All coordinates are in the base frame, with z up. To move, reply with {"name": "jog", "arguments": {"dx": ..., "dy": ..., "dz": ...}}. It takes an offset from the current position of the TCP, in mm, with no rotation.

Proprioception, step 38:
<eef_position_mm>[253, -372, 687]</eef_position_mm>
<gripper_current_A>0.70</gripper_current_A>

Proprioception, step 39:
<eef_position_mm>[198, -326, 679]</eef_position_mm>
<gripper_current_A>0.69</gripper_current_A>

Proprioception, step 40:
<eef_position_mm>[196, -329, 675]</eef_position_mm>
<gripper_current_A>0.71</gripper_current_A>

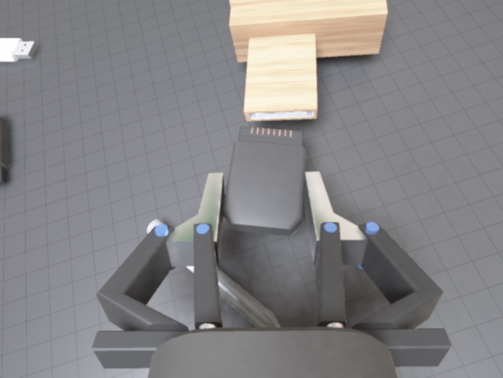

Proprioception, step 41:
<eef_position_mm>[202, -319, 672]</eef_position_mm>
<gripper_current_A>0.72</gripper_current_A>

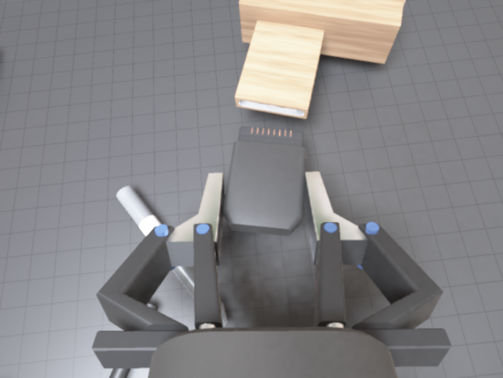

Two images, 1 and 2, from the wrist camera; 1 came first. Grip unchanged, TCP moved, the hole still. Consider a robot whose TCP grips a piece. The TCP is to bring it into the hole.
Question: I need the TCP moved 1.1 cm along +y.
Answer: {"name": "jog", "arguments": {"dx": 0, "dy": 11, "dz": 0}}
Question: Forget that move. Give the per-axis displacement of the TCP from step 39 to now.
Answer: [4, 7, -7]
